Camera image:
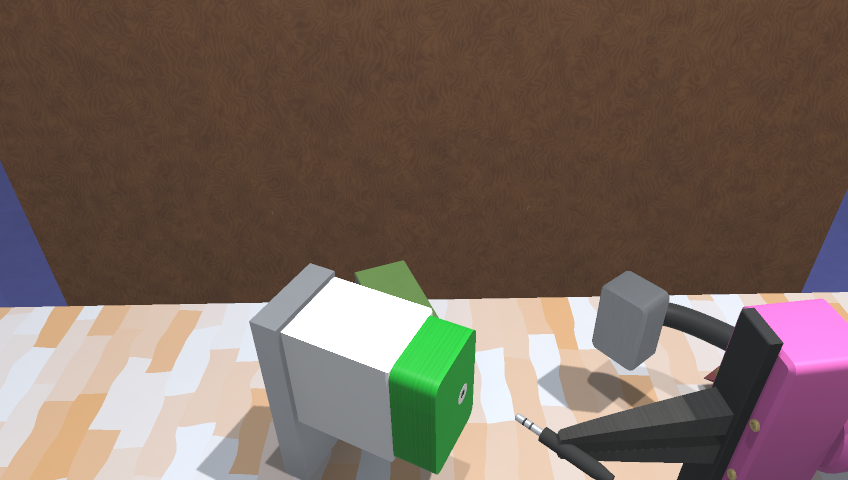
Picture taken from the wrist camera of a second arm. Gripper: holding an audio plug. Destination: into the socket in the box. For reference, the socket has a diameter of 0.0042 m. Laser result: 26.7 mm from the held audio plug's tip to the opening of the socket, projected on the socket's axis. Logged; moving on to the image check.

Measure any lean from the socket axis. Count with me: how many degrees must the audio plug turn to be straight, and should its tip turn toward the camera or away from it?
8 degrees, toward the camera.
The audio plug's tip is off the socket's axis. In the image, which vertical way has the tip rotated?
Up
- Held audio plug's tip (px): (516, 416)
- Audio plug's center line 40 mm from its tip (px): (595, 470)
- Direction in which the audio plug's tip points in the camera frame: [-0.74, -0.41, 0.53]
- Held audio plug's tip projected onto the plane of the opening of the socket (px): (461, 395)
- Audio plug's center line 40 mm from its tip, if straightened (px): (606, 449)
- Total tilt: 15°
